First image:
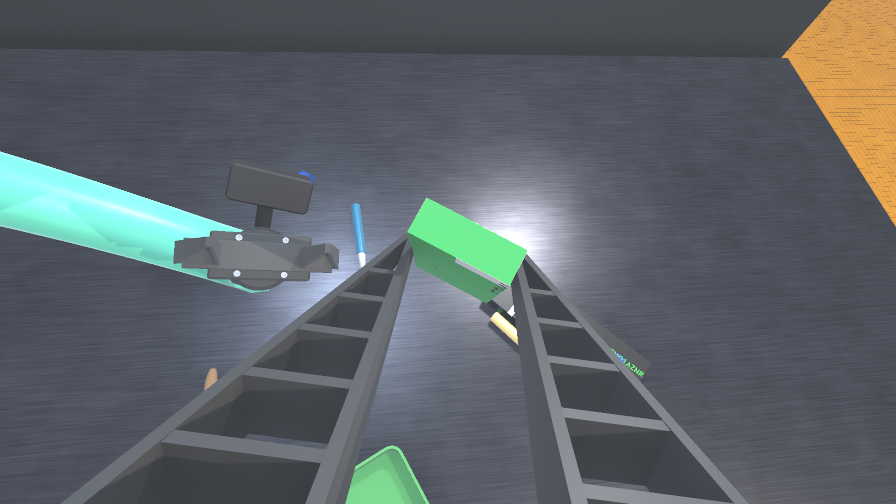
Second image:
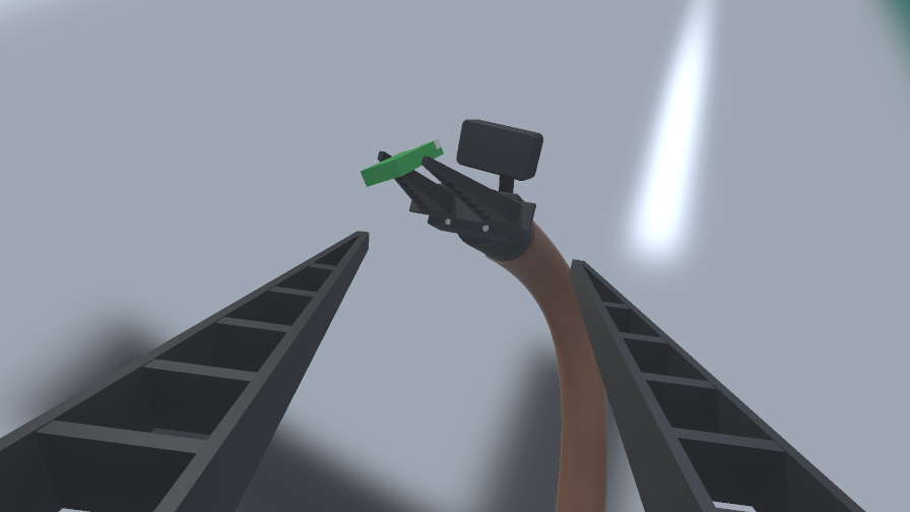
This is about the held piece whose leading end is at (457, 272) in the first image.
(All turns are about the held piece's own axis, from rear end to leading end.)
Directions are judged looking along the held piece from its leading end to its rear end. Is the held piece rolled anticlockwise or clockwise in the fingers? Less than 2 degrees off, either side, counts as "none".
anticlockwise
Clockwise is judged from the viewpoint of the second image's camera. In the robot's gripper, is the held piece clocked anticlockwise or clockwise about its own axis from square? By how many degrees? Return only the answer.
20.6 degrees anticlockwise
